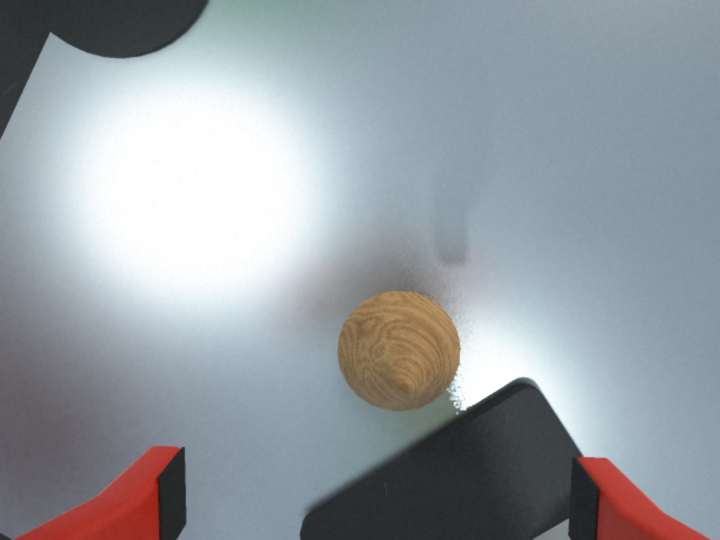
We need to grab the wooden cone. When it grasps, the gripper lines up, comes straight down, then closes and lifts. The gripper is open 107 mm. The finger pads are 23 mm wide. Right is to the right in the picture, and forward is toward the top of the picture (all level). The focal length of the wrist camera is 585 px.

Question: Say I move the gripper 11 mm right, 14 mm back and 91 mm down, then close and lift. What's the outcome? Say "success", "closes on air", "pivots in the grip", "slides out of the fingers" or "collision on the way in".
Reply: slides out of the fingers

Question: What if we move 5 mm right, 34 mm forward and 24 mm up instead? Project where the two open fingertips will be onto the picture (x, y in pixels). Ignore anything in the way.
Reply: (170, 398) and (634, 409)
